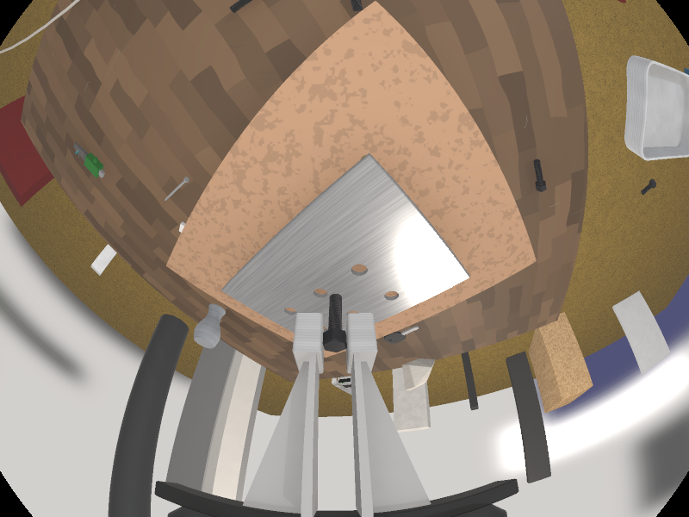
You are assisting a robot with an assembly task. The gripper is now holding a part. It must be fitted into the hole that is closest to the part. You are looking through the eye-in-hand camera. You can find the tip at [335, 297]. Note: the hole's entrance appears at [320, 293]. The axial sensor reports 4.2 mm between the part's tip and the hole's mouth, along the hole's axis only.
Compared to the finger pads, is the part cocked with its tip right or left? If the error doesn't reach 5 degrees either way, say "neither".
neither

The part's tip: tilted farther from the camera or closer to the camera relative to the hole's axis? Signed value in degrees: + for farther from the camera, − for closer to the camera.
6

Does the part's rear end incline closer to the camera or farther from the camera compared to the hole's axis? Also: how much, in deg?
6 degrees closer

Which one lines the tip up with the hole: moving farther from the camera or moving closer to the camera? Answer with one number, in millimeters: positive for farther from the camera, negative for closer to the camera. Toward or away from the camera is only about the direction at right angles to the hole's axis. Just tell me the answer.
4

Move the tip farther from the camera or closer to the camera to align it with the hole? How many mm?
4 mm farther
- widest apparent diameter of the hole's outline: 15 px
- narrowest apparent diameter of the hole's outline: 9 px
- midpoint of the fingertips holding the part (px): [334, 327]
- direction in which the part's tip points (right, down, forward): [-0.01, -0.62, 0.79]
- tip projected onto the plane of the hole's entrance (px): [336, 290]
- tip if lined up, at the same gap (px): [319, 300]
